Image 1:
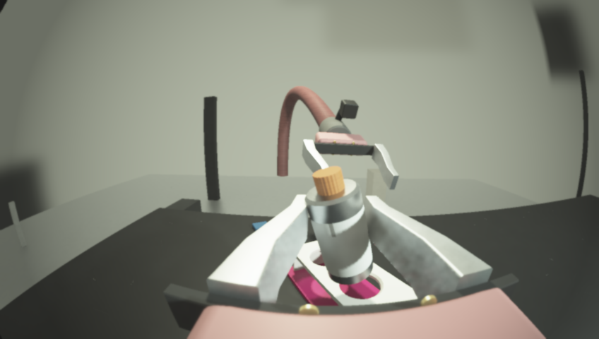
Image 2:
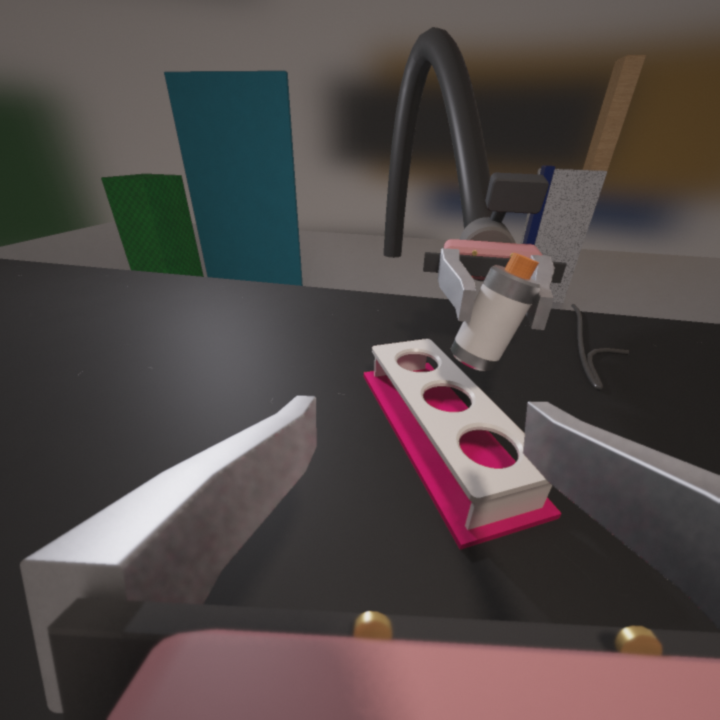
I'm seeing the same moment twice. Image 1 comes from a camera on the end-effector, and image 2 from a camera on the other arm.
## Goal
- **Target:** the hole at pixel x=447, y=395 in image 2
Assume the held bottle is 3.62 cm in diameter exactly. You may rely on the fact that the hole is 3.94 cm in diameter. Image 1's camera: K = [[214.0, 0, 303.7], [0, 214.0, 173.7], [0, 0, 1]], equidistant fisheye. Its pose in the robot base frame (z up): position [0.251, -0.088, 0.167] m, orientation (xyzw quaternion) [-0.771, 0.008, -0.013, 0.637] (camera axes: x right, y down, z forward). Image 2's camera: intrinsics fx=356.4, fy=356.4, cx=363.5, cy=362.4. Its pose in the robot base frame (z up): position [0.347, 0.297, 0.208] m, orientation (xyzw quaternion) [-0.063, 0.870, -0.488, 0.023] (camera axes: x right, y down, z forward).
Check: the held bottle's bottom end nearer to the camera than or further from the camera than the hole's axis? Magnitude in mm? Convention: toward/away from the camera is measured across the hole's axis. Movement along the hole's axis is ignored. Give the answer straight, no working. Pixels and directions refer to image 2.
15.5 mm further
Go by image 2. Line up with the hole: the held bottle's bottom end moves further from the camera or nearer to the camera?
Nearer
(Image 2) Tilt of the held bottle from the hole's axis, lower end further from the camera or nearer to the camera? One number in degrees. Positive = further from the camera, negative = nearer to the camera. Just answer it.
-9
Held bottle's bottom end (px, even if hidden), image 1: (350, 269)
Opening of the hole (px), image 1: (360, 283)
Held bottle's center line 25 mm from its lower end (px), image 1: (345, 245)
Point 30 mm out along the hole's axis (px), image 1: (365, 256)
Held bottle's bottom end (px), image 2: (471, 359)
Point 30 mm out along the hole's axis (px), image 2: (453, 363)
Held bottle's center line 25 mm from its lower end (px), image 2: (486, 331)
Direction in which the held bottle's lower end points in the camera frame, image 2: [-0.32, 0.83, 0.45]
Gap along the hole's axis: 27.1 mm
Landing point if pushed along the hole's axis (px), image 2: (465, 387)
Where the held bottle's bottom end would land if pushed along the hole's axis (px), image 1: (347, 294)
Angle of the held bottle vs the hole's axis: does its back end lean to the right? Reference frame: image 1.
No
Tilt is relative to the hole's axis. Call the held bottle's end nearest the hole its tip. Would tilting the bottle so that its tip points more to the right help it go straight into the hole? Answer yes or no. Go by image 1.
no
